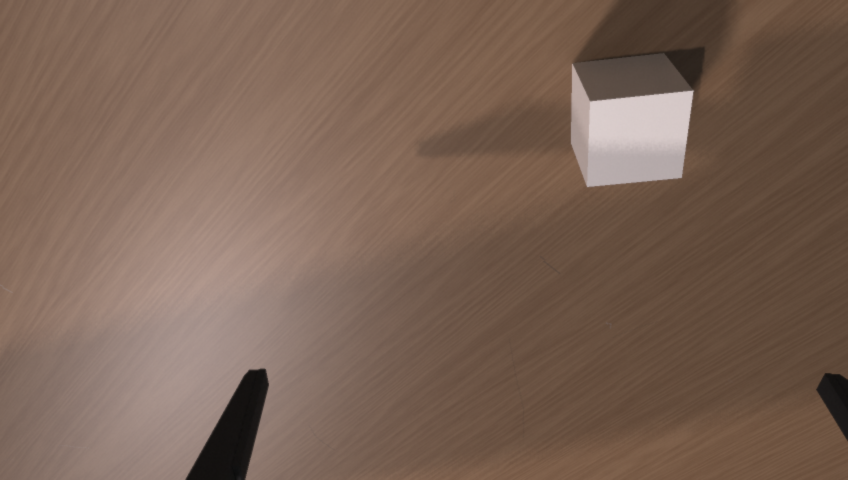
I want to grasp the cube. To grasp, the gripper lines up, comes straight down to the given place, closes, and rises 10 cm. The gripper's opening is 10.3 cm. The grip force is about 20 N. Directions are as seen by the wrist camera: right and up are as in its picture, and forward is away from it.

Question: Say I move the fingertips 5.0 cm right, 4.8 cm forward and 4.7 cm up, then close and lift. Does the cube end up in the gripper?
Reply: No

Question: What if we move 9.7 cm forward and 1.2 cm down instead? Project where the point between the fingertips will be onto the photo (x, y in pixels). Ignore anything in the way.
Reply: (490, 354)

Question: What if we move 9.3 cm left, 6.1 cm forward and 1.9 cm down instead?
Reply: (171, 399)

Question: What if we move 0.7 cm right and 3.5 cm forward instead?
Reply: (545, 347)

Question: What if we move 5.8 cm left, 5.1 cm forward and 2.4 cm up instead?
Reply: (287, 246)

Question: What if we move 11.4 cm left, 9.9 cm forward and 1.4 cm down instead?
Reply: (152, 358)

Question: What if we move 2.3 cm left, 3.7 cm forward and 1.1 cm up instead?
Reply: (420, 301)

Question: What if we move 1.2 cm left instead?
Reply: (479, 378)

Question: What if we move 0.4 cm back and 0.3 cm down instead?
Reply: (548, 400)
